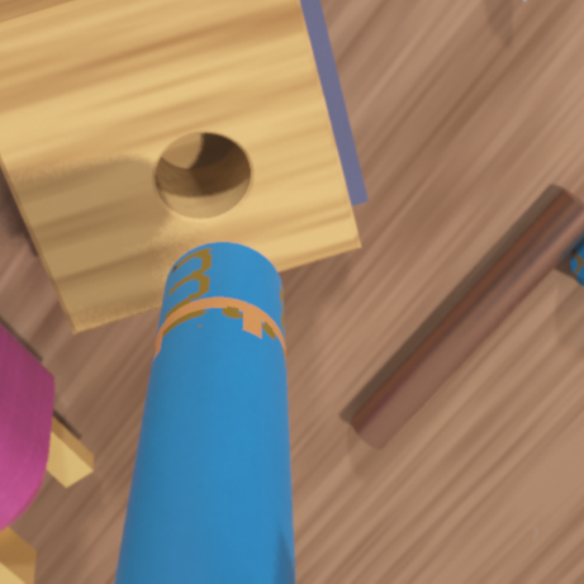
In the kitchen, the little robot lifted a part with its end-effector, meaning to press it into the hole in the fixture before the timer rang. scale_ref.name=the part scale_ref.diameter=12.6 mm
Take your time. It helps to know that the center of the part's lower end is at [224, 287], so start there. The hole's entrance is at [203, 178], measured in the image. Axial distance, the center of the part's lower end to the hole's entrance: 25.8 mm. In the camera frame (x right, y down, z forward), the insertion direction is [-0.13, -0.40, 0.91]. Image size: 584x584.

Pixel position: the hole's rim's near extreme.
[195, 134]

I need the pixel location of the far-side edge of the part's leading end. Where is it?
[231, 326]

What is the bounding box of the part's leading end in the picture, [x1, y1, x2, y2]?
[177, 246, 271, 326]

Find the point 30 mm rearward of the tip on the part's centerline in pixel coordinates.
[210, 501]

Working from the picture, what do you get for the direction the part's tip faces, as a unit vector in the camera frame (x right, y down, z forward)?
[0.02, -0.39, 0.92]

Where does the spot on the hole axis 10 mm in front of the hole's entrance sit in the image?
[210, 214]

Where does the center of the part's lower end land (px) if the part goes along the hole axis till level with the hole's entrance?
[203, 178]

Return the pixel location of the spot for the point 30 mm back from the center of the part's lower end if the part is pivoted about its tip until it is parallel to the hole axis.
[265, 504]

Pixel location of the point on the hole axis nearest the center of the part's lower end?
[224, 286]

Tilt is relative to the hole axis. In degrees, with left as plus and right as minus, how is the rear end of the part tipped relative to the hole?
+8°

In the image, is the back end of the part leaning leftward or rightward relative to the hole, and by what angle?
Leftward, 8°

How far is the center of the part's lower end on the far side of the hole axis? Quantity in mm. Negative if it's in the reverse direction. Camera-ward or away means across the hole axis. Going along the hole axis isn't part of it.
0

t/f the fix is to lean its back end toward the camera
false

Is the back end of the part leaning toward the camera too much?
Yes
